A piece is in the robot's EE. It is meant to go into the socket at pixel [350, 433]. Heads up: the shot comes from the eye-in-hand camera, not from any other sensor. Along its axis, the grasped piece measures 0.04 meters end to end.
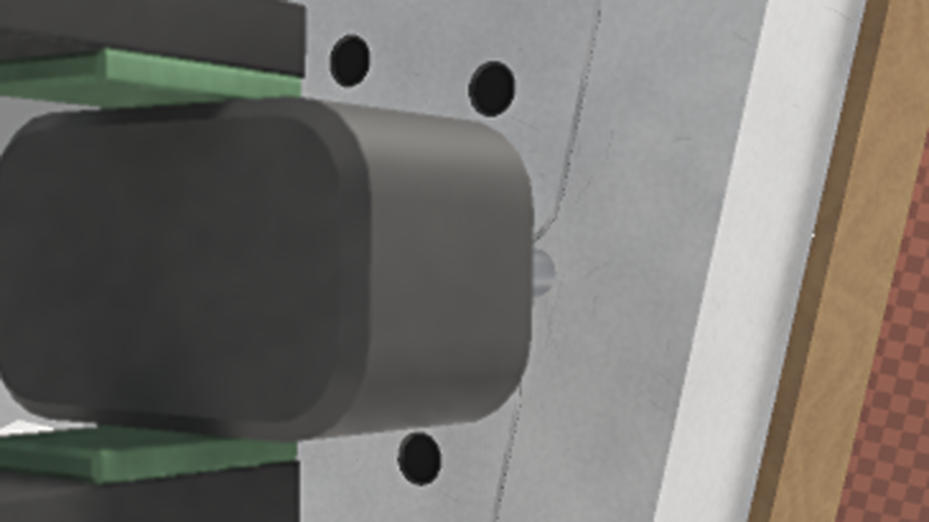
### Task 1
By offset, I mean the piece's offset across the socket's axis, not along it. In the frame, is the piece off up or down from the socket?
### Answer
up
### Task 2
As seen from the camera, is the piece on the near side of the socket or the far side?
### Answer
near
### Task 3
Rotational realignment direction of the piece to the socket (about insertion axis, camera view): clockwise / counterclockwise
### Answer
clockwise
